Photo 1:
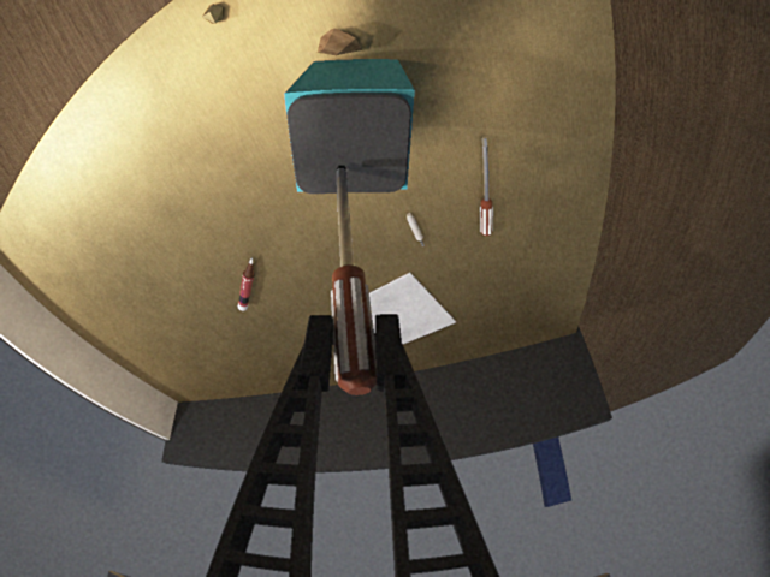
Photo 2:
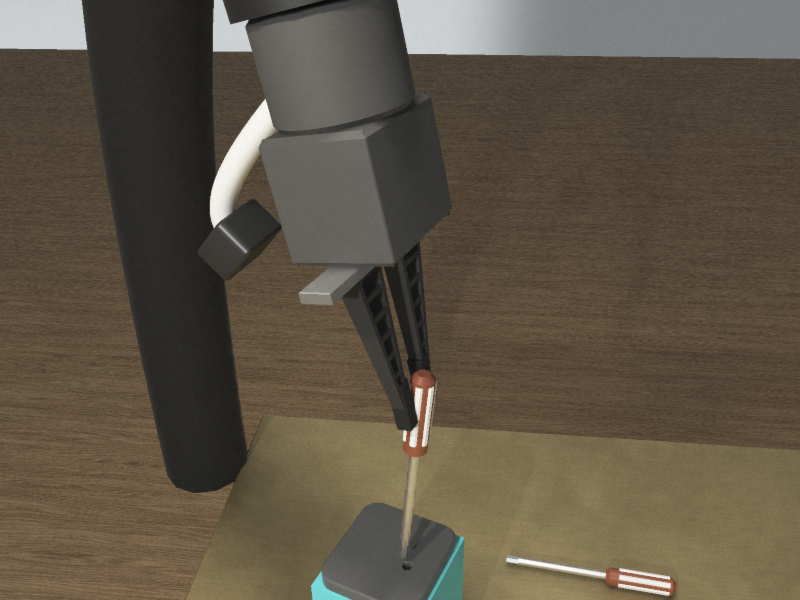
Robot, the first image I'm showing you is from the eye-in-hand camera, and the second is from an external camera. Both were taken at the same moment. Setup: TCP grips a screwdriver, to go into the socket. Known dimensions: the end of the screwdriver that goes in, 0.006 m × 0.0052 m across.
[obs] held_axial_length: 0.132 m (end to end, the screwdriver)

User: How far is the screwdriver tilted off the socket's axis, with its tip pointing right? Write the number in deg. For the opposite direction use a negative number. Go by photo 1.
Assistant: -6
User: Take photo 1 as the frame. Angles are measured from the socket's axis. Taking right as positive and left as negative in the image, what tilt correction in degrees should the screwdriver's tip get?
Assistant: 6°
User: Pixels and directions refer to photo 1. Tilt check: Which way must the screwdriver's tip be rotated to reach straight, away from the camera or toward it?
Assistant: The tip must be rotated 3° away from the camera.
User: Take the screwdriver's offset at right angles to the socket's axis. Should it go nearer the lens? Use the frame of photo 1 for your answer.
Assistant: No
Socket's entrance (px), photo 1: (342, 169)
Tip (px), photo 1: (341, 171)
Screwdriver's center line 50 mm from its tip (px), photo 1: (344, 226)
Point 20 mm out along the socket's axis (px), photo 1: (340, 185)
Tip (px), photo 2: (402, 555)
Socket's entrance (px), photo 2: (407, 565)
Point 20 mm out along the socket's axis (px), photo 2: (406, 542)
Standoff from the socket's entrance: 8 mm
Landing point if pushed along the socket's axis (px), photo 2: (403, 564)
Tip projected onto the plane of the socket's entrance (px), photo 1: (341, 165)
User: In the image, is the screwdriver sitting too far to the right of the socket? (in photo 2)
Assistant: No
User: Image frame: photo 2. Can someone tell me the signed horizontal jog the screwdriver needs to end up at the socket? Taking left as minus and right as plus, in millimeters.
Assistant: +2 mm
